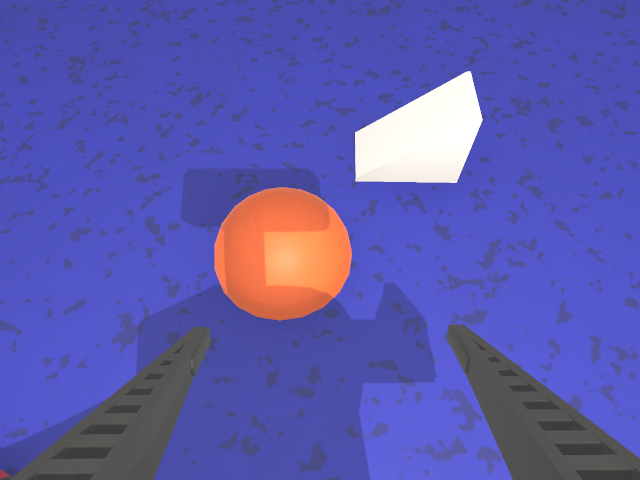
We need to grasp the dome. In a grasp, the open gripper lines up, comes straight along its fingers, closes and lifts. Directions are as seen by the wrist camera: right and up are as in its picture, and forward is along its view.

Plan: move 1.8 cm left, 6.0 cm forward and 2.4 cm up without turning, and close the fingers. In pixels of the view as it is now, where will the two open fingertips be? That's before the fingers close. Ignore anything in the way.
(204, 249) and (365, 247)

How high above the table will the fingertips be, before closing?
2.7 cm

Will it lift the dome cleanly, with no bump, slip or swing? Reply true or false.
false

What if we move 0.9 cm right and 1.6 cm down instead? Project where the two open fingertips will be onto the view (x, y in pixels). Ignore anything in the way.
(240, 387) and (478, 385)

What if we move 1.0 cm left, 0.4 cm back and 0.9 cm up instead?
(172, 305) and (417, 302)

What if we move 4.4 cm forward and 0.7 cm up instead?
(238, 293) and (414, 291)

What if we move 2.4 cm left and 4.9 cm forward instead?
(183, 308) and (354, 306)

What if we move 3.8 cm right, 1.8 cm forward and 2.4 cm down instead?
(332, 390) and (541, 389)

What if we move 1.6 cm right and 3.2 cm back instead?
(244, 366) and (563, 363)
